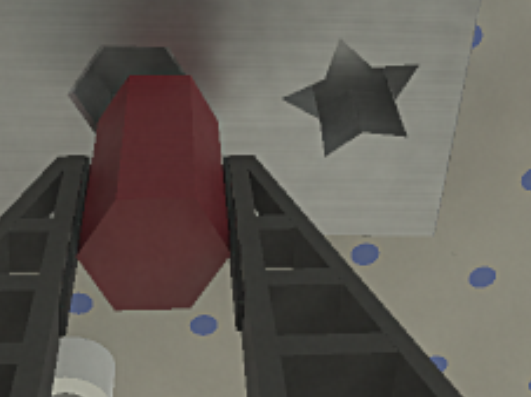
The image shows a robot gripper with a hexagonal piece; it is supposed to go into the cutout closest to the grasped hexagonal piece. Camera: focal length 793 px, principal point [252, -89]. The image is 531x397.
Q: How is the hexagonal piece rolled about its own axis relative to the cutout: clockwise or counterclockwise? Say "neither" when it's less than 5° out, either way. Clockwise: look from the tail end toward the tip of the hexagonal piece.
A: neither

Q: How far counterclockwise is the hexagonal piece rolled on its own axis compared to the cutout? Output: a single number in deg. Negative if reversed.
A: 0
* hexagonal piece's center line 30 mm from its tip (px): [155, 217]
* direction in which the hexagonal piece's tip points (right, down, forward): [-0.10, -0.29, 0.95]

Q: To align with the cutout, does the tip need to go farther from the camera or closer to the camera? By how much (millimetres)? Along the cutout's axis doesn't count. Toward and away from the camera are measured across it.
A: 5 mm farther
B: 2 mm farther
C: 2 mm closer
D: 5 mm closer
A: D
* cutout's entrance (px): [134, 95]
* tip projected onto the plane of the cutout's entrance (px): [159, 117]

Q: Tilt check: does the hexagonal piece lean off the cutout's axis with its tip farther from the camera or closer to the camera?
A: farther

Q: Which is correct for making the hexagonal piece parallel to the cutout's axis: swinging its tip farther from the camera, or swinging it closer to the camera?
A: closer
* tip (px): [158, 121]
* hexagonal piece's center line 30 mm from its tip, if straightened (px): [150, 229]
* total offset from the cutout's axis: 7 mm
